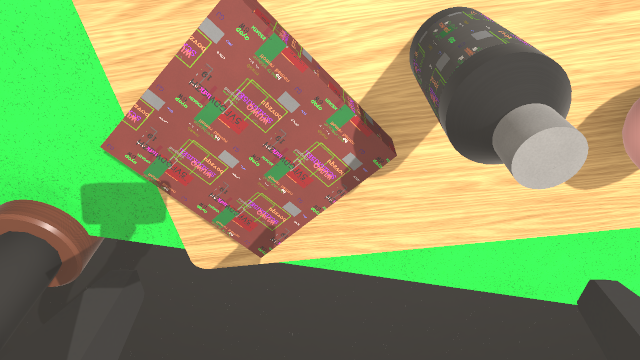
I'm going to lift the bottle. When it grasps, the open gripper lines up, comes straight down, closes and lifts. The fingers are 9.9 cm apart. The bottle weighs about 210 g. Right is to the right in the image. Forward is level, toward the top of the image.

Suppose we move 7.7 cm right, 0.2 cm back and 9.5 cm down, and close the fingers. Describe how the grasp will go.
It's held firmly, and lifts cleanly.

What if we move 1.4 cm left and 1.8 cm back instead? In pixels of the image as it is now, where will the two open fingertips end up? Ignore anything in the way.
[101, 331] and [497, 339]
